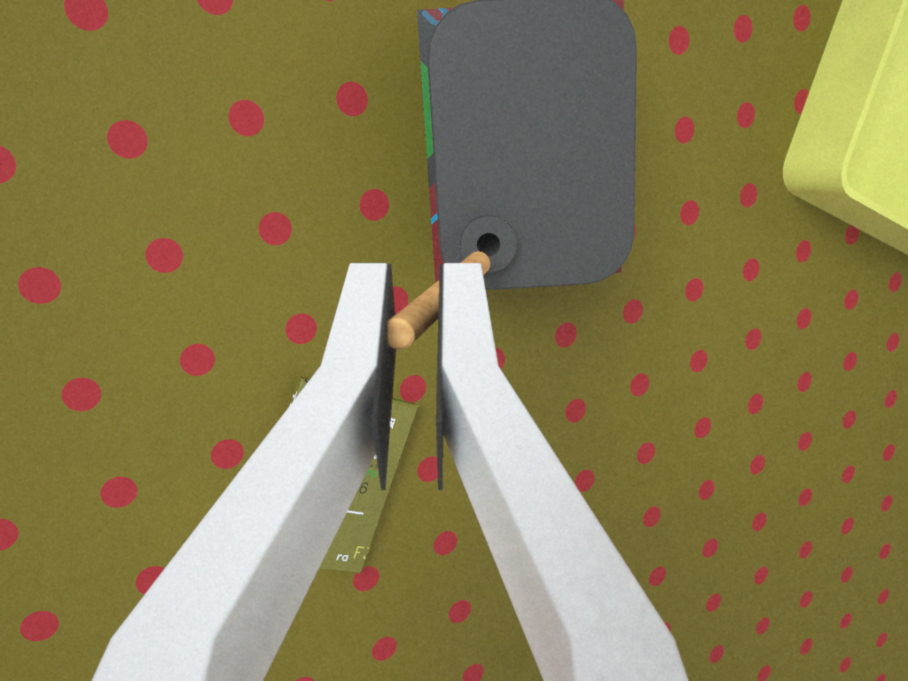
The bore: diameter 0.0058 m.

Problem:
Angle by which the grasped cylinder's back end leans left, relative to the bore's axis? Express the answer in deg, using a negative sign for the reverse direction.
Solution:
17
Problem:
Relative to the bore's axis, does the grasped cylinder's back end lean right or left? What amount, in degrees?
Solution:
17° left
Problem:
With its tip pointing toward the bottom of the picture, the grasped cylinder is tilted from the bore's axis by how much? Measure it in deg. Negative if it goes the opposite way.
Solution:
-3
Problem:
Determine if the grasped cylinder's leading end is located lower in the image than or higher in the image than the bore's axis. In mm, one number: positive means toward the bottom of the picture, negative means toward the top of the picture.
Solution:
2.8
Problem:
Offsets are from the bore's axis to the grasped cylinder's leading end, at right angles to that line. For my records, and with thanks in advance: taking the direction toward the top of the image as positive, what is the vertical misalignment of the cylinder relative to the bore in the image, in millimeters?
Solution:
-2.8 mm
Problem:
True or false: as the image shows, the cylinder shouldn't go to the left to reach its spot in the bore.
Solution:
True
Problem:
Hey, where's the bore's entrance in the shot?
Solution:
(488, 244)
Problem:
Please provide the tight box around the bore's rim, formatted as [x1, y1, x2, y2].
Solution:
[476, 232, 500, 256]
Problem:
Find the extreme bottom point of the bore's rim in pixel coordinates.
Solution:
(488, 256)
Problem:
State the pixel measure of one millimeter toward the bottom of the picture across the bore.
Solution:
4.1
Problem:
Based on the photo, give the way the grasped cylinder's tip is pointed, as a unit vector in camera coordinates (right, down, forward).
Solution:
[0.28, -0.32, 0.90]
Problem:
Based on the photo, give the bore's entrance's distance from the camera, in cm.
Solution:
17.4 cm
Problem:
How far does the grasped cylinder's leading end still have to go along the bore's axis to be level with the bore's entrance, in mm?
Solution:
Unclear when looking along the axis: probably 7 to 25 mm. A side view would help.
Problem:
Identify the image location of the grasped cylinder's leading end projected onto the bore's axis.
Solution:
(490, 250)
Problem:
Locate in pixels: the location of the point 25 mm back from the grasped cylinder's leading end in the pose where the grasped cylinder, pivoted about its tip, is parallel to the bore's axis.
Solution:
(483, 284)
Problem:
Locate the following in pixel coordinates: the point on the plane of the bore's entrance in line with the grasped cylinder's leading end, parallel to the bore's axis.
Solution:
(477, 256)
